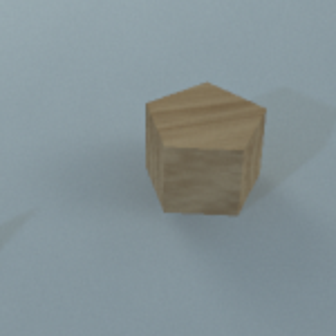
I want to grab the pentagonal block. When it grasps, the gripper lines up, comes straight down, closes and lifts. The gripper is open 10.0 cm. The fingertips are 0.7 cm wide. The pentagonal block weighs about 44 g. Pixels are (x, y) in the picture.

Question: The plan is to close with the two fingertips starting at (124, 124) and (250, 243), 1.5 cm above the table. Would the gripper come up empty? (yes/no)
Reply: no
